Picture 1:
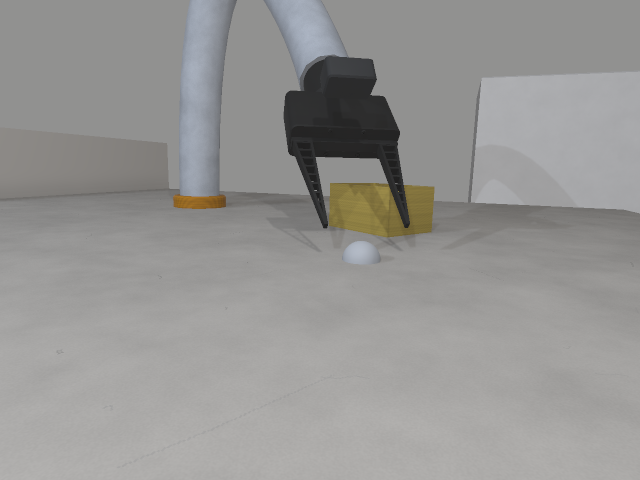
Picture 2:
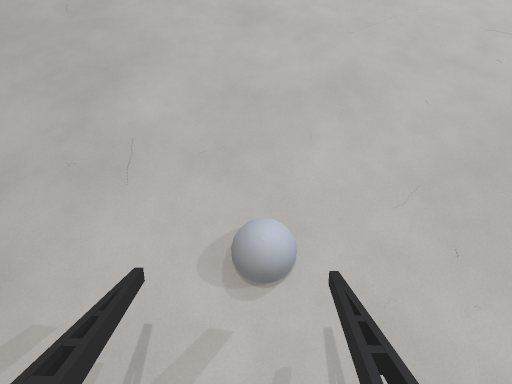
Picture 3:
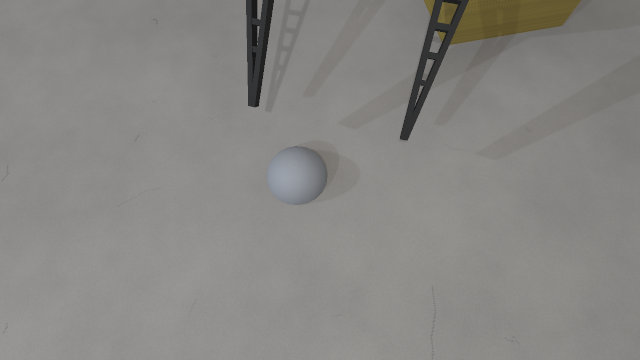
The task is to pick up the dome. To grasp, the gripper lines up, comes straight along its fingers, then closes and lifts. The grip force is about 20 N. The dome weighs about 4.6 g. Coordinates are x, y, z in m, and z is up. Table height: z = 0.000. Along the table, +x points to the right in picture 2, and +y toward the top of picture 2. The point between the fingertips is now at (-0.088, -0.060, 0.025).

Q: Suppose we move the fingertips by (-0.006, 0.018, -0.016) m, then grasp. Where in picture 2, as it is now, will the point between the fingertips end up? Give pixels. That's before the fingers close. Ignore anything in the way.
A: (226, 247)

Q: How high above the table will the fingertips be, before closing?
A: 0.009 m

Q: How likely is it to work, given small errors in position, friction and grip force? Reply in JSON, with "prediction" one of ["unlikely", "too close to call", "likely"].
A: {"prediction": "too close to call"}

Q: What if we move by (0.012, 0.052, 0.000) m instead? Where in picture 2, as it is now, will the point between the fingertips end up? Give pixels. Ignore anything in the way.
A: (265, 164)
